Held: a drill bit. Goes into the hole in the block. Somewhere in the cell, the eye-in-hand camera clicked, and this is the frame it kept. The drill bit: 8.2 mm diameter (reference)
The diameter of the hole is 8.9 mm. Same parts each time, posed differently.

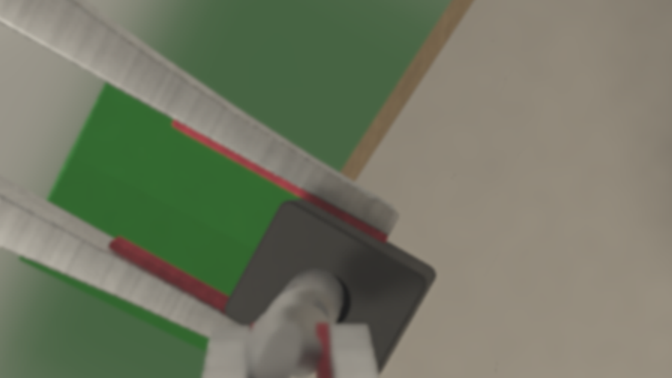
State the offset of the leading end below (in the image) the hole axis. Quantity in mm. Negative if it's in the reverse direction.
-1.4
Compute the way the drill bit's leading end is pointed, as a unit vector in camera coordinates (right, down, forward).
[0.07, -0.11, 0.99]

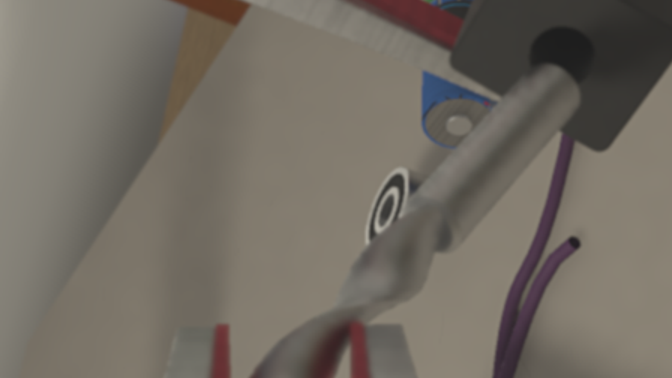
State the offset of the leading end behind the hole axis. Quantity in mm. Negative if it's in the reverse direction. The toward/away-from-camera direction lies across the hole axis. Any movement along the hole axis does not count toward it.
+1.3
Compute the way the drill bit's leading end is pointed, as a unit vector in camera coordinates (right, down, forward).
[0.56, -0.60, 0.57]

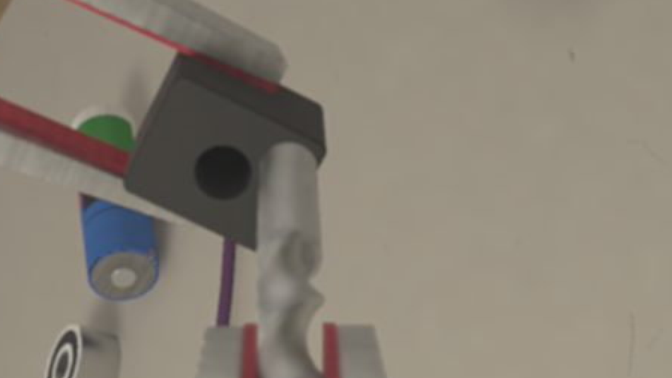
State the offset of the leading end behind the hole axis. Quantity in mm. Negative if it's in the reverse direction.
-5.1
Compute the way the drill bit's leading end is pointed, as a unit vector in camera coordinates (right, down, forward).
[-0.01, -0.45, 0.90]

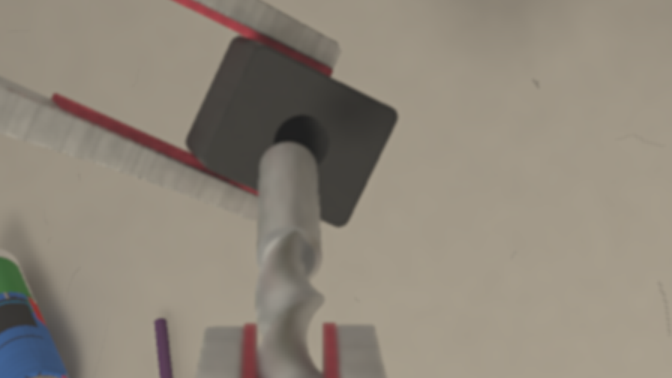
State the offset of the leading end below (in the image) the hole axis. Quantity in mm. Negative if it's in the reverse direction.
+1.0
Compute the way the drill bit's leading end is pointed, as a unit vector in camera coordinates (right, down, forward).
[-0.01, -0.45, 0.89]

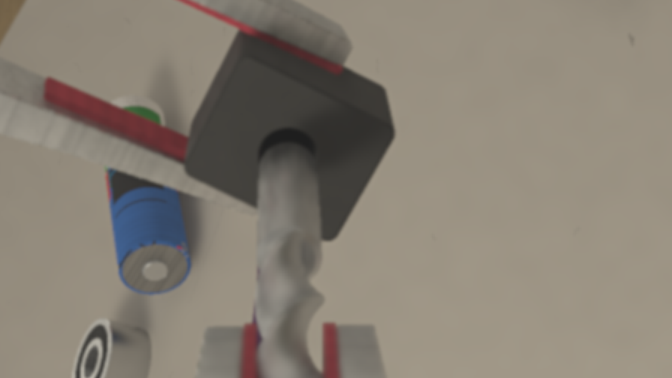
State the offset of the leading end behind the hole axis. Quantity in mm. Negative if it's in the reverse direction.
0.0
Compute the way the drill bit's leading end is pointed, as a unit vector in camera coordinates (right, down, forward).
[-0.01, -0.45, 0.89]

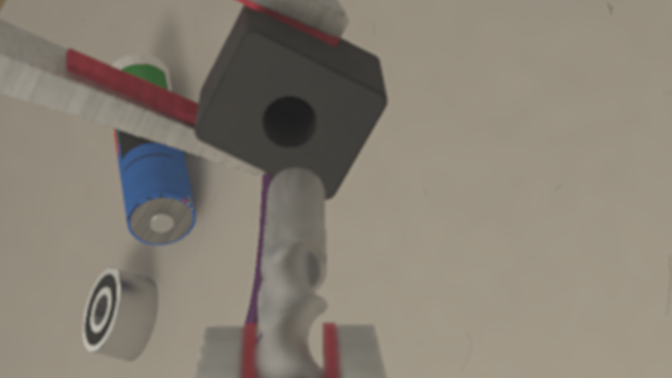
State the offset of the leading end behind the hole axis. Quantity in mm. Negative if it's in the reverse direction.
+1.1
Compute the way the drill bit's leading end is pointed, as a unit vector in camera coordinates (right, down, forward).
[0.01, -0.38, 0.92]

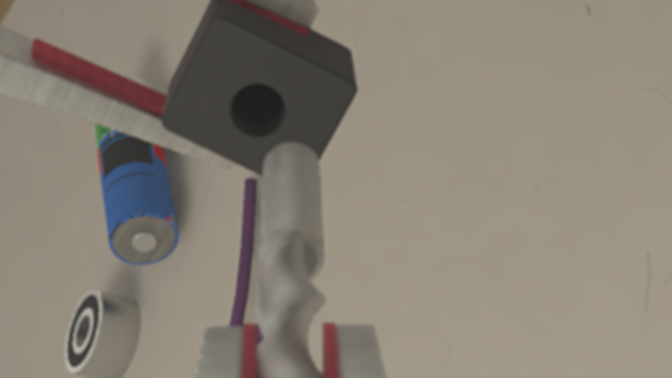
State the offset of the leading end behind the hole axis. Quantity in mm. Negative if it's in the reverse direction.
+0.8
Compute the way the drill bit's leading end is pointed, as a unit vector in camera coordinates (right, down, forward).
[0.00, -0.45, 0.89]

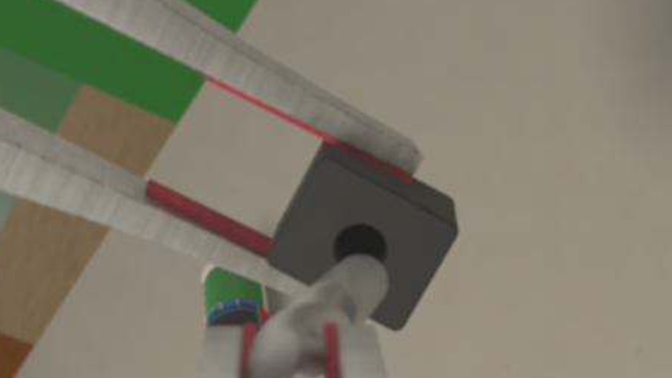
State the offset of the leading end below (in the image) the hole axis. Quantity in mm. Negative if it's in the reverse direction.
-1.1
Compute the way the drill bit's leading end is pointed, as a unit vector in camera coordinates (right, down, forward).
[0.16, -0.15, 0.98]
